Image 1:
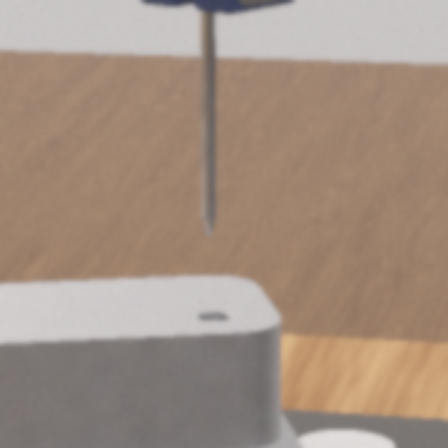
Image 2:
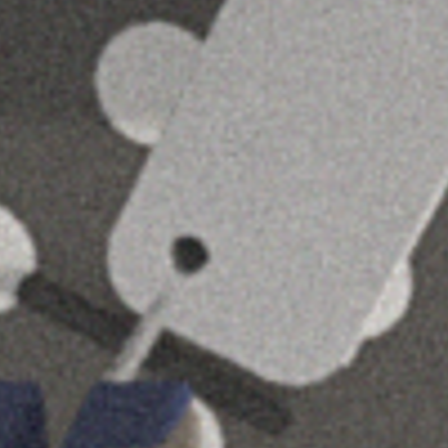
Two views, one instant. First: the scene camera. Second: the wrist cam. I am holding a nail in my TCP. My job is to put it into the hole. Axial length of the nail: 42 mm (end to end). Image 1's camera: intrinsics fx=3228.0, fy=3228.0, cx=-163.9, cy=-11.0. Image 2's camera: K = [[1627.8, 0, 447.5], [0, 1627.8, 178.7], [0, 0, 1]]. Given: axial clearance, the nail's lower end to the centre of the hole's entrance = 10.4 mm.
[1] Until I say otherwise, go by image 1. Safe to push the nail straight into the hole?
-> Yes. It's lined up and straight, so push it straight in.
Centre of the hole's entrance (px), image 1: [214, 316]
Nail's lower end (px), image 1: [209, 237]
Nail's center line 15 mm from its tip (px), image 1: [208, 123]
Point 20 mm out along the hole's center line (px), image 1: [213, 165]
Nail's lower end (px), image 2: [170, 291]
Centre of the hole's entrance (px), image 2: [187, 256]
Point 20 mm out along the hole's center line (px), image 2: [138, 331]
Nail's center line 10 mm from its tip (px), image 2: [146, 332]
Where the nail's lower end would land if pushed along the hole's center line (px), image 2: [194, 255]
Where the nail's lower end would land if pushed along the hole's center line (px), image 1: [210, 315]
